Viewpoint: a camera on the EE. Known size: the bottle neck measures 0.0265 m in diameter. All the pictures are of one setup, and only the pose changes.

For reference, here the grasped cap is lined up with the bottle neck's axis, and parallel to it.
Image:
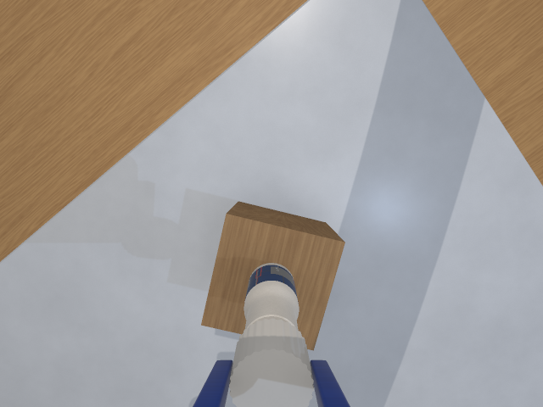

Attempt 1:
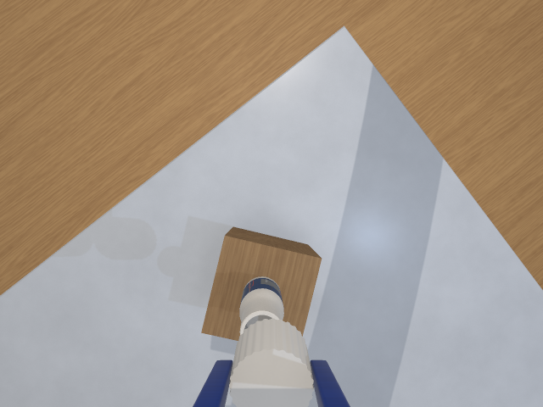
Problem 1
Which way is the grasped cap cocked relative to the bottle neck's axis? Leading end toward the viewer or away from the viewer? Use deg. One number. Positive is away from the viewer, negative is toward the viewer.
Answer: -6.5
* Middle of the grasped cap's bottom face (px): (271, 351)
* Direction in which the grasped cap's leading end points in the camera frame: [0.00, -0.14, 0.99]

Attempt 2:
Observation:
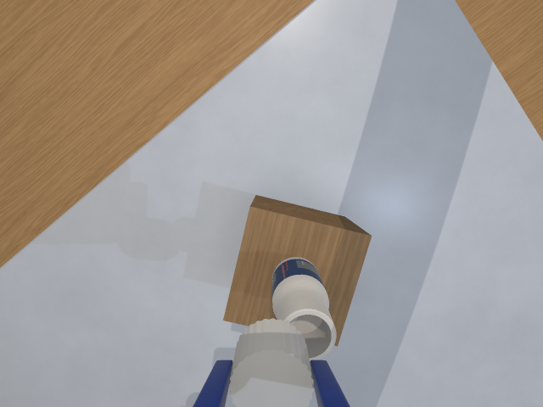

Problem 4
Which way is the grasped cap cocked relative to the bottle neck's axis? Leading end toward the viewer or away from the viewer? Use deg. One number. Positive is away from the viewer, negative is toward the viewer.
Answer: 0.0
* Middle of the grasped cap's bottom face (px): (271, 351)
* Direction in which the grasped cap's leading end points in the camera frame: [0.00, -0.15, 0.99]

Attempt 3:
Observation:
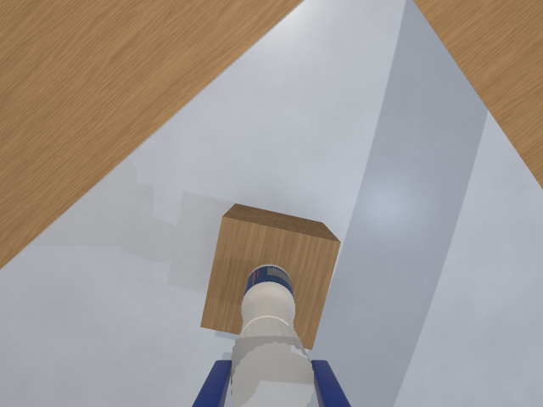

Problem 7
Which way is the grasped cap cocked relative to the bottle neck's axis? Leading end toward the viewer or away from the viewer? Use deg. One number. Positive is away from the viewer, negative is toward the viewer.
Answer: 7.9
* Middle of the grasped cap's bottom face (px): (267, 354)
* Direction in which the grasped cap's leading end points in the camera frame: [-0.14, 0.00, 0.99]

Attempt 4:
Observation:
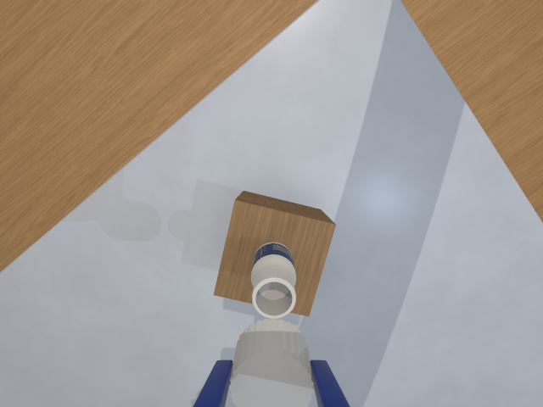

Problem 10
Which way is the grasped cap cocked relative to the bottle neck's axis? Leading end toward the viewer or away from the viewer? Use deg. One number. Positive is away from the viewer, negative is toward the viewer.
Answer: -2.7
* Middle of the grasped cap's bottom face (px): (271, 349)
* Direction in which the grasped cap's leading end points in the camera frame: [0.01, -0.21, 0.98]
